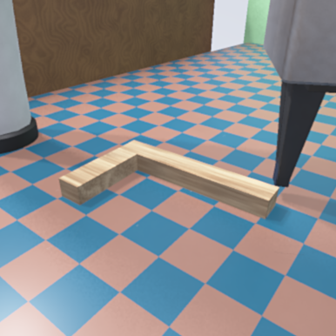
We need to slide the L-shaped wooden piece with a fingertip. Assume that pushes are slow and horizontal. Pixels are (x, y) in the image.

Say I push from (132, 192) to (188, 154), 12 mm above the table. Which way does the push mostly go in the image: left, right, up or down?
right

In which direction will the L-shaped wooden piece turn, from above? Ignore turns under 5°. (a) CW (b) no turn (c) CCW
b
